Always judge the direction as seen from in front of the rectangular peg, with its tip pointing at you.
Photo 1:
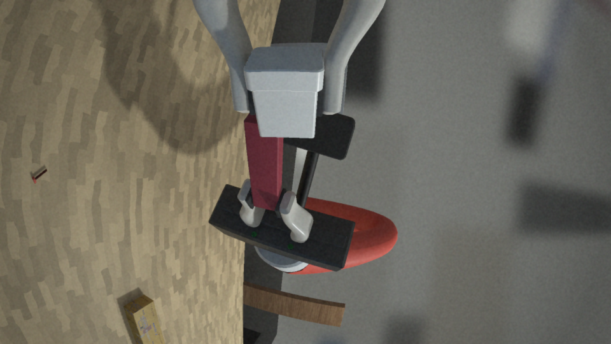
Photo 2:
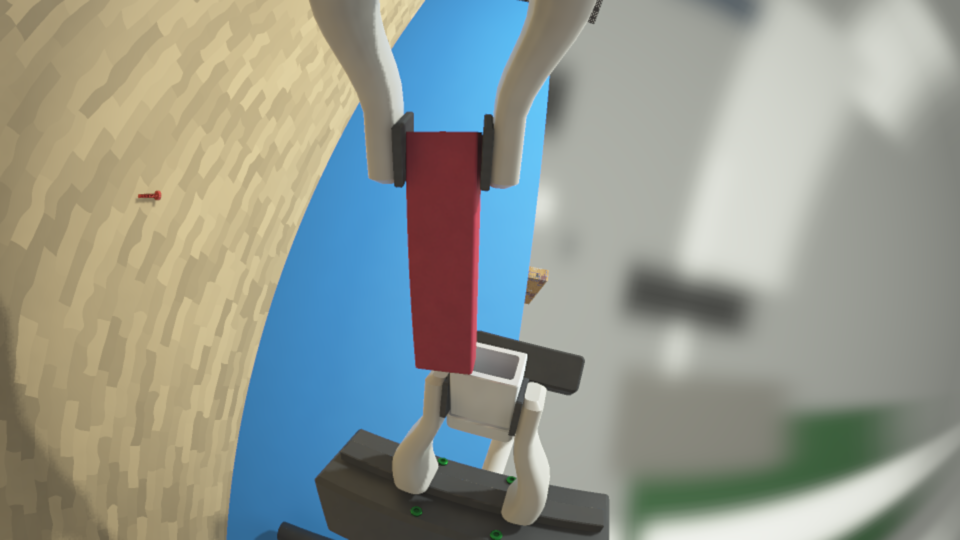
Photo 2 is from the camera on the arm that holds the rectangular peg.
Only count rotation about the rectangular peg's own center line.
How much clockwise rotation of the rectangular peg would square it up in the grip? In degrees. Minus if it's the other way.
7
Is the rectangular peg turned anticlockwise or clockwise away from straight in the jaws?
anticlockwise
